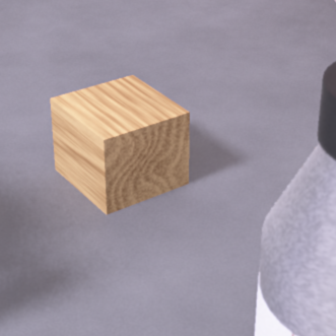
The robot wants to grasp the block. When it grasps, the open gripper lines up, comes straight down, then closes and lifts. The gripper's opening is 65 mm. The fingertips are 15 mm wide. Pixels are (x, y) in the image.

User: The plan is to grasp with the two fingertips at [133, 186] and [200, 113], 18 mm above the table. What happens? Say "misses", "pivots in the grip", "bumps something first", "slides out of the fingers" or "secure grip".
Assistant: slides out of the fingers
